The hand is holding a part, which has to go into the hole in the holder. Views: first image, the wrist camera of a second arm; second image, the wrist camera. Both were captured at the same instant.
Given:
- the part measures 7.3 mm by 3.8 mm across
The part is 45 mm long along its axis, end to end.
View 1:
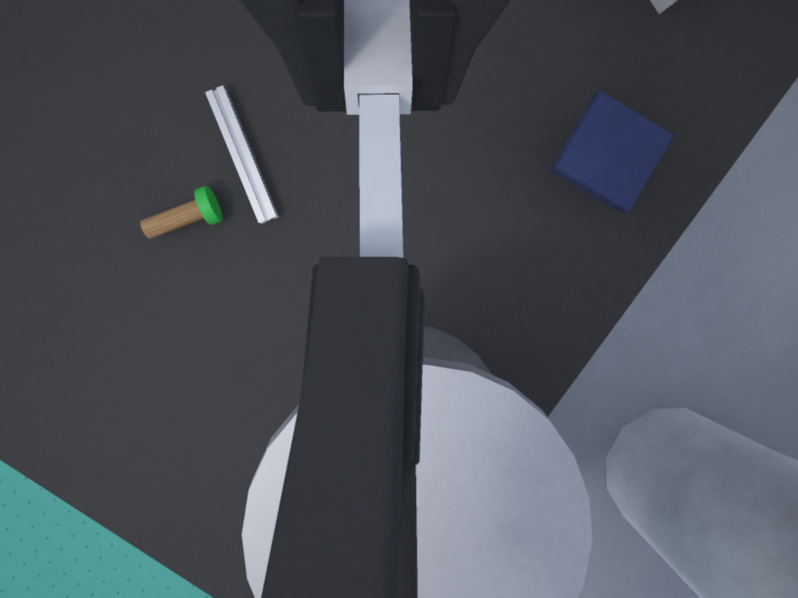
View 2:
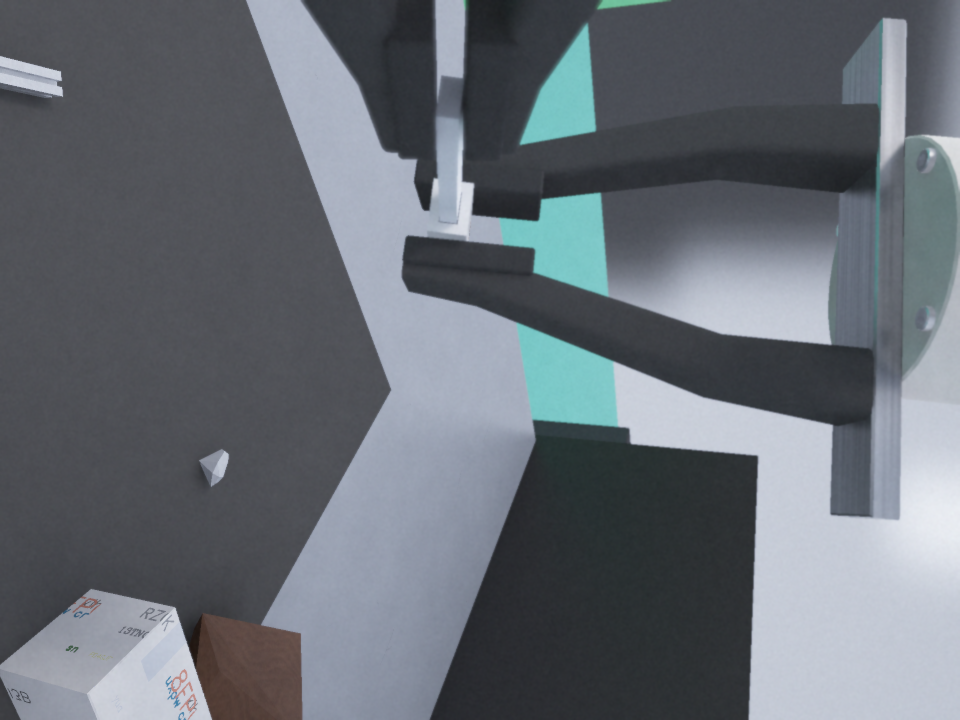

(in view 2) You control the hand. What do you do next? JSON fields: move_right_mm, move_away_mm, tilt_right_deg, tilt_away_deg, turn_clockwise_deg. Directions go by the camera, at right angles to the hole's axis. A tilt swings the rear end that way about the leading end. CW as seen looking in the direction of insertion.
{"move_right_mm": 0.0, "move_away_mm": 0.1, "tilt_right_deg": 0, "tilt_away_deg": 0, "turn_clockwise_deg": 0}
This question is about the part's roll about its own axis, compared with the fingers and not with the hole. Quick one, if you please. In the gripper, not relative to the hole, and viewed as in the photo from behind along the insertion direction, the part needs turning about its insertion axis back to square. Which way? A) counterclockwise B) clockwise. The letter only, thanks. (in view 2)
A
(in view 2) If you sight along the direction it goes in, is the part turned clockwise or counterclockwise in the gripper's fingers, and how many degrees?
Clockwise, 7 degrees
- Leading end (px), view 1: (379, 101)
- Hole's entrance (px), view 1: (378, 100)
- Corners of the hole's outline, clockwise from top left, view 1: (357, 93), (399, 93), (399, 107), (358, 107)
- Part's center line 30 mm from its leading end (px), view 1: (381, 249)
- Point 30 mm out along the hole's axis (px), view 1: (381, 249)
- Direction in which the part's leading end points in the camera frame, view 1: [-0.02, -0.95, 0.30]
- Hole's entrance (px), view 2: (450, 206)
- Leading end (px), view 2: (450, 207)
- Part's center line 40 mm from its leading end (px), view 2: (450, 113)
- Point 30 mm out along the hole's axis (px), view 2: (449, 142)
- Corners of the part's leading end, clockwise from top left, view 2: (443, 190), (460, 192), (456, 223), (439, 221)
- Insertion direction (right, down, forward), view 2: [-0.04, 0.18, 0.98]
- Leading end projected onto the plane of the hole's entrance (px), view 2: (450, 207)
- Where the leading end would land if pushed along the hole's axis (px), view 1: (379, 100)
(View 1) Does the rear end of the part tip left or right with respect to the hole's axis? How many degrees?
0°
